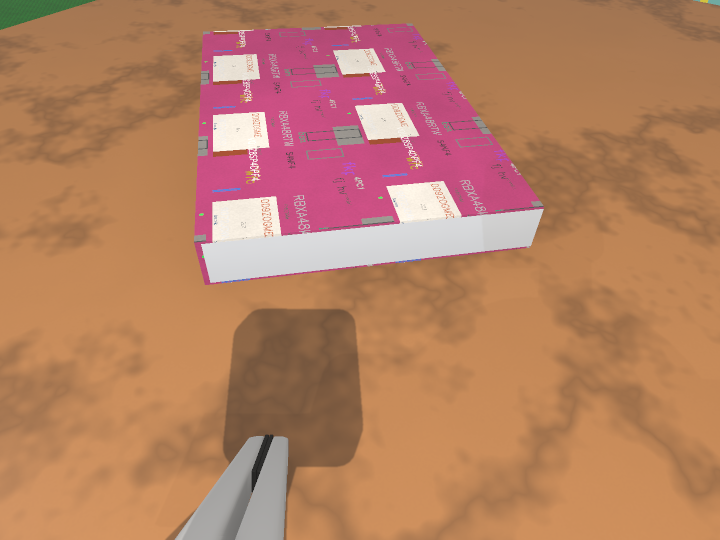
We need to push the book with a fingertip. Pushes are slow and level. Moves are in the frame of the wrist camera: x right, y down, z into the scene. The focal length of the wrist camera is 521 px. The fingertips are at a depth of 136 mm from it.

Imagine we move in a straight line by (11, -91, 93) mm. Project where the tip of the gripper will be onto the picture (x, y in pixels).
(331, 165)

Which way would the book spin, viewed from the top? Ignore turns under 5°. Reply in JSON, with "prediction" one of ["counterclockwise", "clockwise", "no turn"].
{"prediction": "no turn"}

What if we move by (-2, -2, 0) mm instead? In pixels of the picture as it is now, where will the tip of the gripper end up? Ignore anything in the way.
(260, 435)
